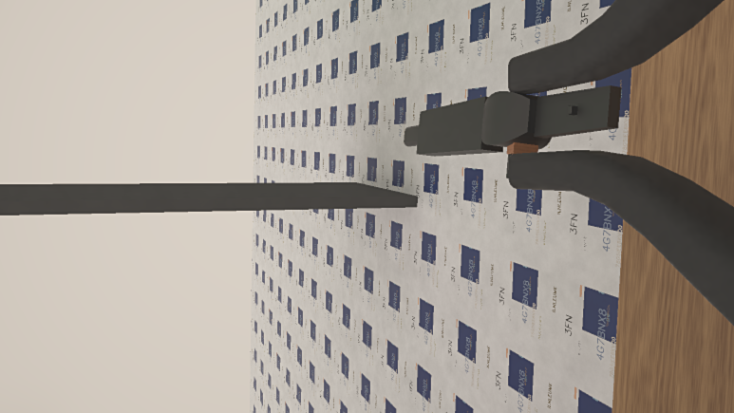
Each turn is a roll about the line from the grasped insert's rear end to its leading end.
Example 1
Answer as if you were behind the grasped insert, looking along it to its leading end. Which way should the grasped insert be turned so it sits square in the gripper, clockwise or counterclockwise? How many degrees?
counterclockwise, 6 degrees
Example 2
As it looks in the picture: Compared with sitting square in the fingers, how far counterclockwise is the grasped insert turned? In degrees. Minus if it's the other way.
-6
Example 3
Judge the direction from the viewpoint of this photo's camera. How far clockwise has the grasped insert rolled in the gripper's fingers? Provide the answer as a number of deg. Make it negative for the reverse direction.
6
